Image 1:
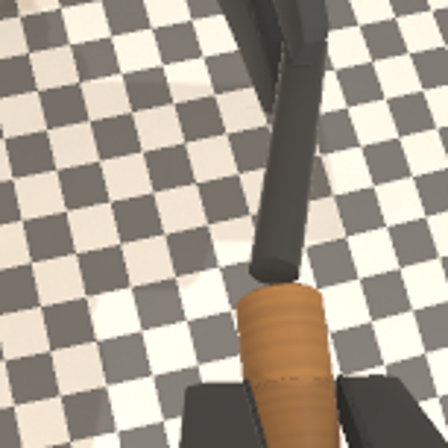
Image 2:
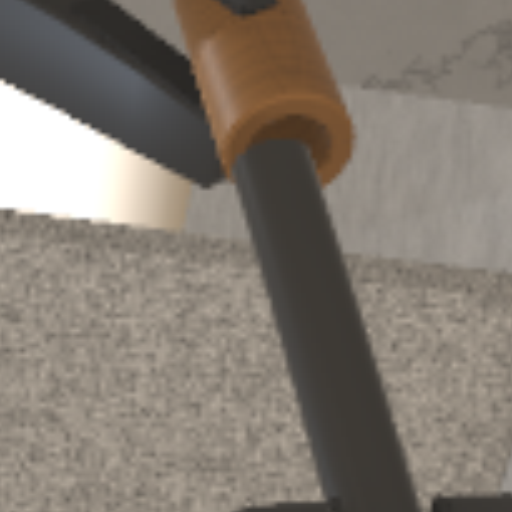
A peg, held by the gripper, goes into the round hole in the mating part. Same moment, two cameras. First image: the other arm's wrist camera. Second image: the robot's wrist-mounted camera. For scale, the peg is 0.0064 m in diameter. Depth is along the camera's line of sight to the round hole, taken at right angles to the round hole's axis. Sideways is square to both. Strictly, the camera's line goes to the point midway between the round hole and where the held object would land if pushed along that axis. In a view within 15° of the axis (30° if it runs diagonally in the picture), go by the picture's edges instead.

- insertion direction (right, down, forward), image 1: [0.00, 0.84, -0.54]
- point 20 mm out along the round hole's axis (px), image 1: (260, 157)

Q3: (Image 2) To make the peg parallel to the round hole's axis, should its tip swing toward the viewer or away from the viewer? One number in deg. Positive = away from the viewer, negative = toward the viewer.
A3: 17

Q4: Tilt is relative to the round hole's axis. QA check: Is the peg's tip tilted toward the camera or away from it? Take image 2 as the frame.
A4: The tip is tilted 17° toward the camera.
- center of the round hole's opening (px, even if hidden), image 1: (278, 299)
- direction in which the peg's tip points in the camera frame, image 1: [-0.27, 0.75, -0.60]
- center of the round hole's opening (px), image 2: (289, 150)
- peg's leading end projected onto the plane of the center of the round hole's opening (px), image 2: (264, 142)
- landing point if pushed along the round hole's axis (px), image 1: (276, 292)
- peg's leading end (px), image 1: (273, 272)
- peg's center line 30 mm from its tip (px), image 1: (300, 86)
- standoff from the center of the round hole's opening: 0.0027 m
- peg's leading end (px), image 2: (270, 163)
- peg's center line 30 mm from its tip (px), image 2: (371, 503)

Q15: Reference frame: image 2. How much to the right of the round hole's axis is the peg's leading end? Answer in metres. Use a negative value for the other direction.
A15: -0.0017

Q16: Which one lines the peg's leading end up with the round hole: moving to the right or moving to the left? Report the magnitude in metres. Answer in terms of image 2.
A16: right, 0.0017 m

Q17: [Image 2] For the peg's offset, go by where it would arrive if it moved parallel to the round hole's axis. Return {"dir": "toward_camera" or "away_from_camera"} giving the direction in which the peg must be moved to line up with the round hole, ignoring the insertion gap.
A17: {"dir": "away_from_camera"}

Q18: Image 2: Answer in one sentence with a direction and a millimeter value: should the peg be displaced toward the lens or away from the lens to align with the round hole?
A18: It should be displaced 1.7 mm away from the lens.
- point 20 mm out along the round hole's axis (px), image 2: (346, 317)

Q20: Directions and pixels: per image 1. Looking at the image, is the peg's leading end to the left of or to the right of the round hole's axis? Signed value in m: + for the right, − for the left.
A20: -0.0002

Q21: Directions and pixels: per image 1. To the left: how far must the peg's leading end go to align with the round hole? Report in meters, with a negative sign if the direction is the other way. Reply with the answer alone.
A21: -0.0002
